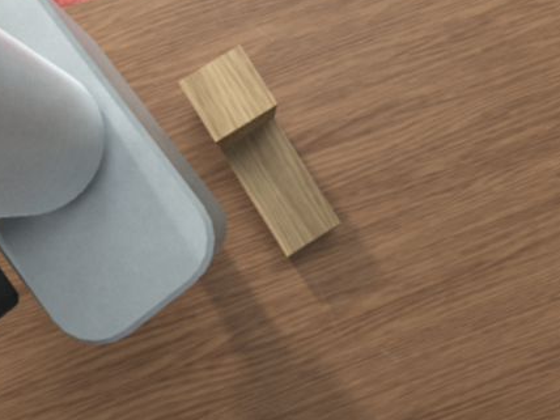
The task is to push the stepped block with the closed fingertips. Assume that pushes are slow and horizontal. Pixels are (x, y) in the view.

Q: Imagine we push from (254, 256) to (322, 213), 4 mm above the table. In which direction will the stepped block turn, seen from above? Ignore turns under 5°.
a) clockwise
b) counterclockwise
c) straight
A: b
